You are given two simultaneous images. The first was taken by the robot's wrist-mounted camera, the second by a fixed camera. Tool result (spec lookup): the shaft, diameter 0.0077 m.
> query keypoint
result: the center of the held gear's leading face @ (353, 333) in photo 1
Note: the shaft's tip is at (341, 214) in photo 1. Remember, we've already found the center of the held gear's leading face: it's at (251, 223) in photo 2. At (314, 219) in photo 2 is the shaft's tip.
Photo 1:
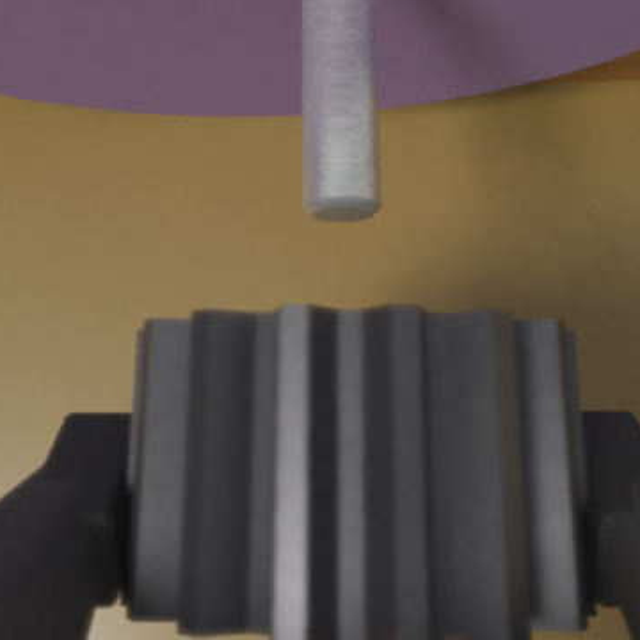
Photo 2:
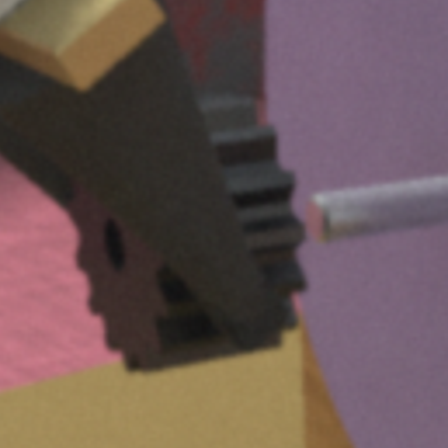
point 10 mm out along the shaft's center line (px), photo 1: (343, 319)
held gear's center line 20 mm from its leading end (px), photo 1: (355, 572)
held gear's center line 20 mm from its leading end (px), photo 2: (130, 242)
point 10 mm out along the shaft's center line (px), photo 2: (257, 227)
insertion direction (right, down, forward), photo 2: [0.87, -0.21, 0.44]
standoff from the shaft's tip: 11 mm
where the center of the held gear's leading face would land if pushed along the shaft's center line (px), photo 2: (317, 213)
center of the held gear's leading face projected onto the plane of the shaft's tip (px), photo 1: (351, 212)

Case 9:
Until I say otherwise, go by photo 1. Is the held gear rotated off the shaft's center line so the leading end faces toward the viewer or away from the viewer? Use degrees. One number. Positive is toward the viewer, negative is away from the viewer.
+1

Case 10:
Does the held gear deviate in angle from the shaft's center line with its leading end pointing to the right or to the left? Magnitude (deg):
right, 1°

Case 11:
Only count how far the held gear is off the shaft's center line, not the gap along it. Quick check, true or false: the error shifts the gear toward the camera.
True

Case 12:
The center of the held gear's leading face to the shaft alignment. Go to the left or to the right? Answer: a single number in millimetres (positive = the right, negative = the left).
-1
